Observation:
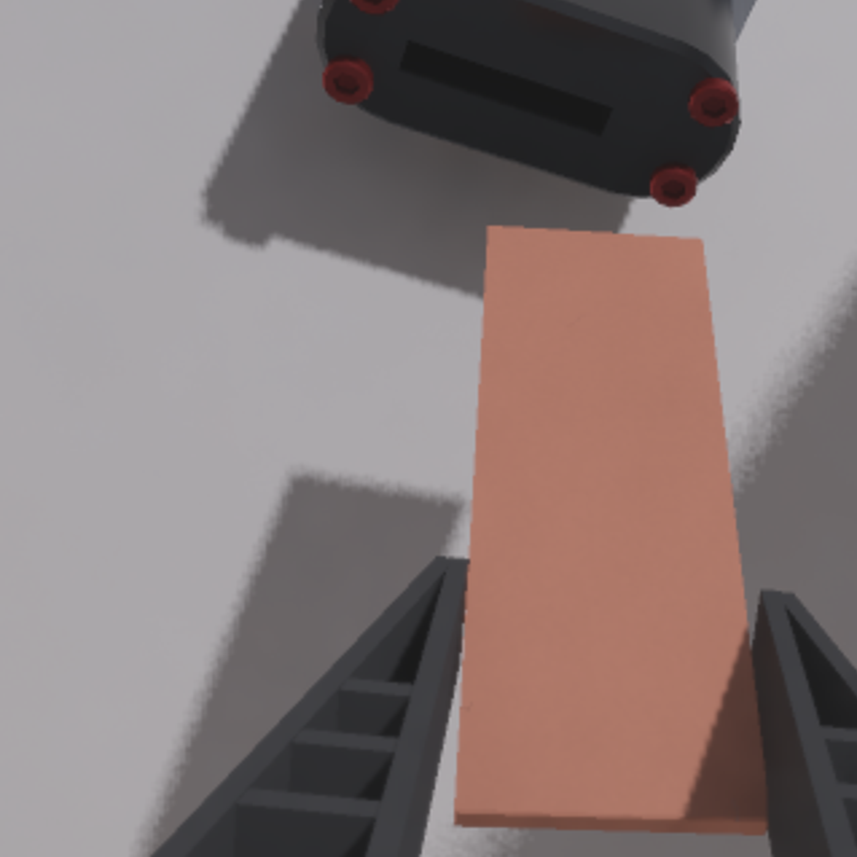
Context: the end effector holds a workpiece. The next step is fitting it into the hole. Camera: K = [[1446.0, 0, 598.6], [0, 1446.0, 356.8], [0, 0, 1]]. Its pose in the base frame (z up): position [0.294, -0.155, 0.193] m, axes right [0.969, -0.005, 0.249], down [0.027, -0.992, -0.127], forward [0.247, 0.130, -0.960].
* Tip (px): (595, 239)
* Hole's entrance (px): (506, 89)
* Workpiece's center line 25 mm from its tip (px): (599, 394)
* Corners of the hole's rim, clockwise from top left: (407, 39), (613, 107), (600, 137), (398, 71)
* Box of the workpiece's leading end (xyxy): [487, 224, 702, 253]
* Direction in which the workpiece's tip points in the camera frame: [-0.02, -0.68, 0.73]
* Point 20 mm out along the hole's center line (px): (492, 183)
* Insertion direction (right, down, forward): [0.03, -0.67, 0.74]
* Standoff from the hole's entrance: 23.9 mm
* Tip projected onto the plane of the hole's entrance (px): (601, 122)
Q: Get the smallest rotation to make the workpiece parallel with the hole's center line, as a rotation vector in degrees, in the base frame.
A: [0, -2, -2]
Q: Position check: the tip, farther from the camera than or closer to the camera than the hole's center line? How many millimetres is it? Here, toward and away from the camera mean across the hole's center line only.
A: 3.3 mm farther
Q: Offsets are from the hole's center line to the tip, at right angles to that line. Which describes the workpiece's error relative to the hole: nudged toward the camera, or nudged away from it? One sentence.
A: It's nudged away from the camera.
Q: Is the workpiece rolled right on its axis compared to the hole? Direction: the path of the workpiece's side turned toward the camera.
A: No
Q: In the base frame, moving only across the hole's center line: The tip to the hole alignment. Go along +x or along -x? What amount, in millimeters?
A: 12.1 mm -x
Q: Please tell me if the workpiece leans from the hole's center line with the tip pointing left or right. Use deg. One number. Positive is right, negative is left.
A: -3
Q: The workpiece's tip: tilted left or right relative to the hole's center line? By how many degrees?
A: 3° left
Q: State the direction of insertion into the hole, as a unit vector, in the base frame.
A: [0.20, 0.76, -0.62]
